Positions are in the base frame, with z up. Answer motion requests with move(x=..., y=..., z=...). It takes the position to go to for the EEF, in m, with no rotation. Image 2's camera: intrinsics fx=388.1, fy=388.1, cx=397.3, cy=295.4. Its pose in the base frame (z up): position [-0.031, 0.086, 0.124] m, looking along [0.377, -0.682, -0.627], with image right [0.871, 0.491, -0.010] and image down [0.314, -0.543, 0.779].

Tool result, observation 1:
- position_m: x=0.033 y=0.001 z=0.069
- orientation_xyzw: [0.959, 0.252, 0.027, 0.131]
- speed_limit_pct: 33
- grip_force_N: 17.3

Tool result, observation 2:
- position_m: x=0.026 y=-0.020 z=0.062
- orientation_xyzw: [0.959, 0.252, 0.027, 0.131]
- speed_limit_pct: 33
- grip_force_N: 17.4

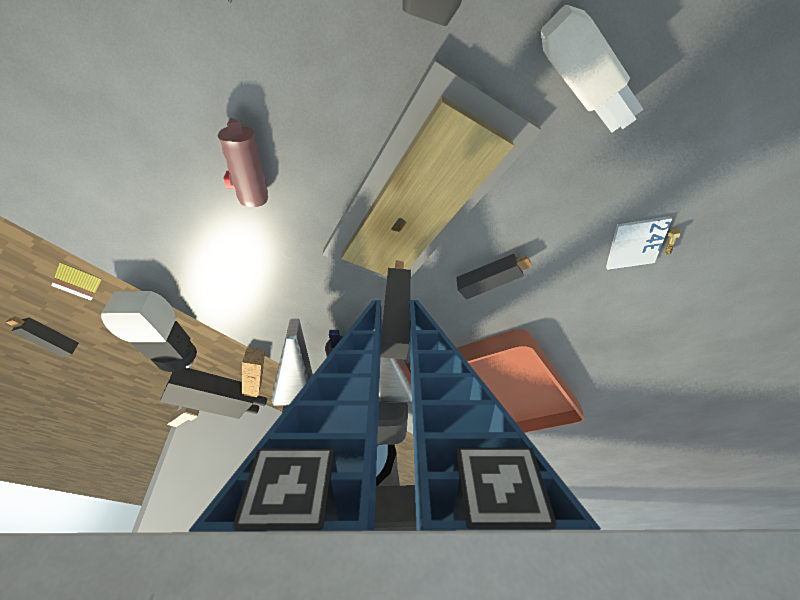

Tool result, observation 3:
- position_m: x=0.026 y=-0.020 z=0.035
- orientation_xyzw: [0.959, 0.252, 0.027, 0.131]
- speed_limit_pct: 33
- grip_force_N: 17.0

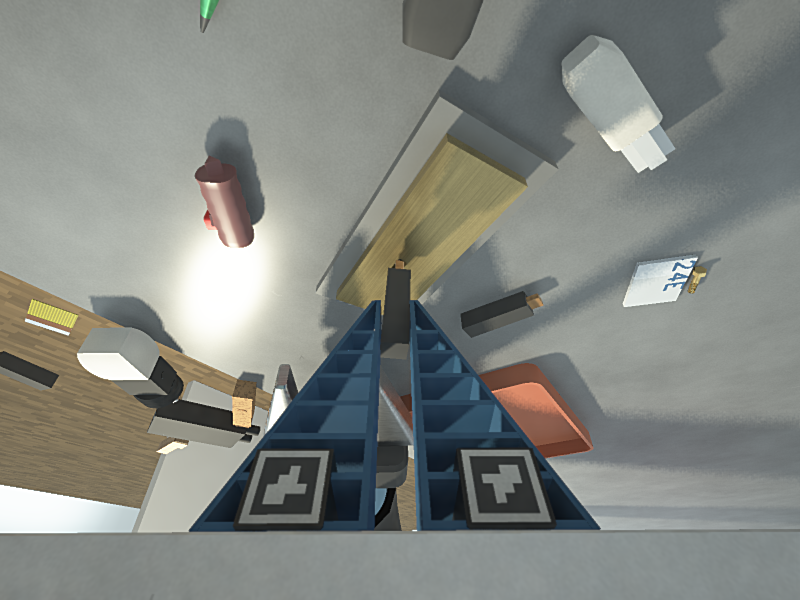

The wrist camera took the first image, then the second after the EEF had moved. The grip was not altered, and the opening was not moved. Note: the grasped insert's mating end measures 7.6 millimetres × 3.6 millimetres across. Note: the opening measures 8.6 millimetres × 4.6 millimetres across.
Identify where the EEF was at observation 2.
x=0.026 y=-0.020 z=0.062
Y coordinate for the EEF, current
-0.020
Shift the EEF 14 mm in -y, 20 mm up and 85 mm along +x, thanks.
move(x=0.111, y=-0.034, z=0.055)
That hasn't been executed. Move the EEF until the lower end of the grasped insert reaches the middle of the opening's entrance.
move(x=0.027, y=-0.022, z=0.033)
